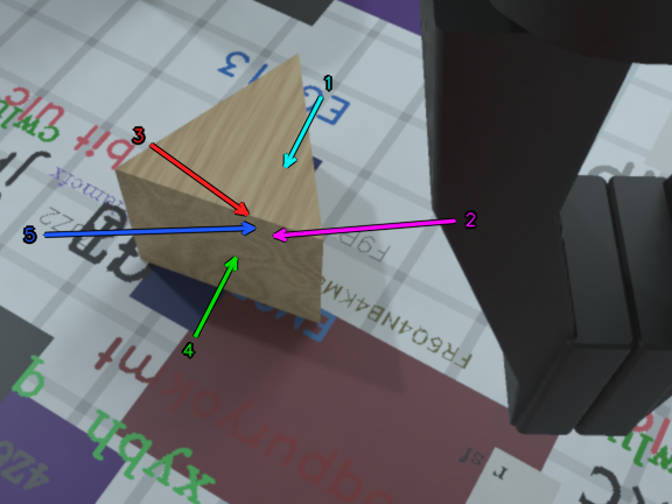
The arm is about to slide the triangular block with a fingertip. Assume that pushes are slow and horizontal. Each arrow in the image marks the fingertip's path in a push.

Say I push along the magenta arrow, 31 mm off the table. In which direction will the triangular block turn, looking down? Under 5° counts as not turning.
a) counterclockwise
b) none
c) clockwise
c
